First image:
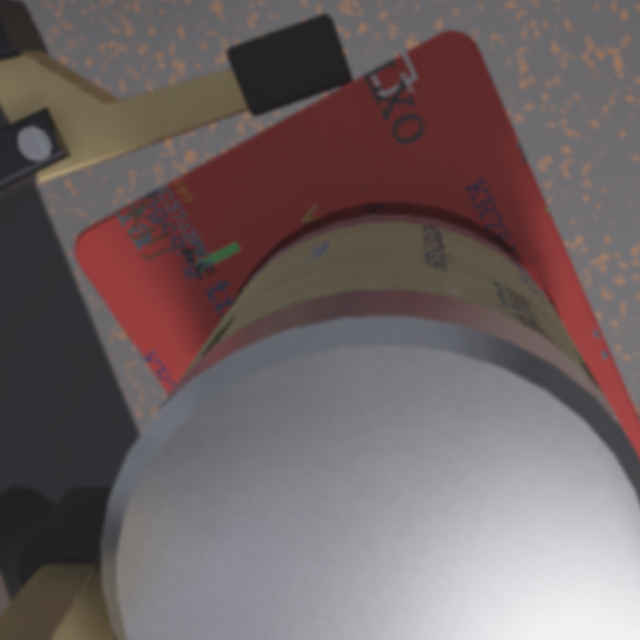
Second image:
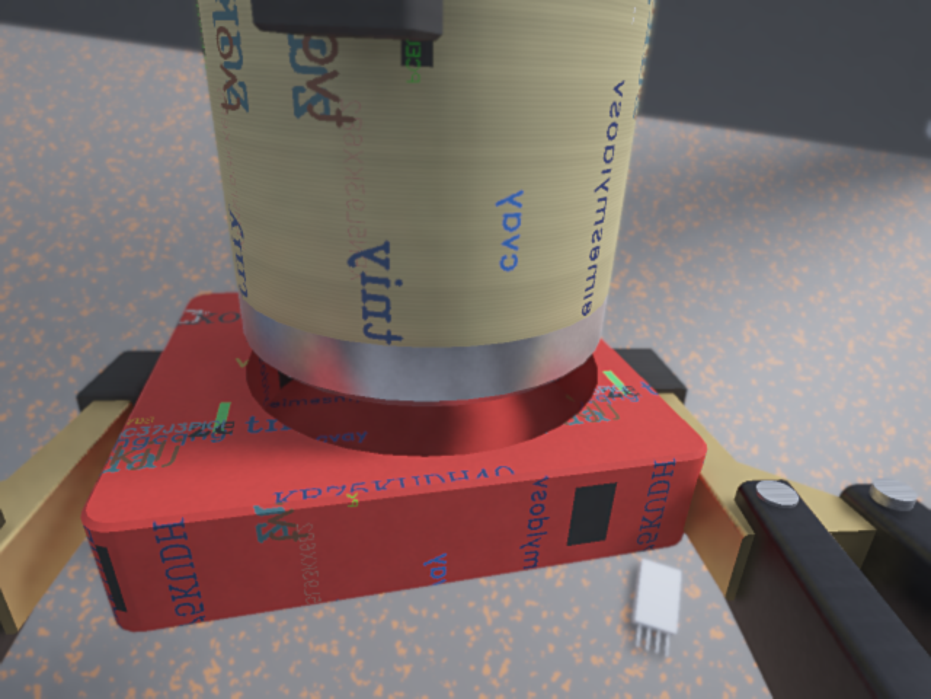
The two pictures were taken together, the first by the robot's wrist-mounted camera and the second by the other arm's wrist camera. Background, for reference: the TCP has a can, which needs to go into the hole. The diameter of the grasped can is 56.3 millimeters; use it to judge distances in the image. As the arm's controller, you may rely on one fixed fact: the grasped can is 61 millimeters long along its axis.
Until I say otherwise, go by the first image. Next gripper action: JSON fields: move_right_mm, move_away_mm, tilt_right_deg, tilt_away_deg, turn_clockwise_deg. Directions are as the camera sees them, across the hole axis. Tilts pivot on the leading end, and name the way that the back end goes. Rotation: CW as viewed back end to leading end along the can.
{"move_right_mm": 0.0, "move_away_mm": 0.0, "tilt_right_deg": 0, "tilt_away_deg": 0, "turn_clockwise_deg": 0}
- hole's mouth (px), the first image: (397, 383)
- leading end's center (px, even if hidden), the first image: (397, 395)
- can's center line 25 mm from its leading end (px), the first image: (395, 457)
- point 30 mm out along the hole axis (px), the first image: (395, 455)
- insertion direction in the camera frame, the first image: [-0.07, -0.44, 0.90]
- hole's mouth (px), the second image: (425, 352)
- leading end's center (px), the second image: (426, 321)
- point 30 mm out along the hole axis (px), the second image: (427, 169)
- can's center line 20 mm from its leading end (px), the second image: (427, 199)
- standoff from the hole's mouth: 6 mm
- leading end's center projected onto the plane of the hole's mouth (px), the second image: (425, 352)
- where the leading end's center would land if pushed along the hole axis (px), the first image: (397, 383)
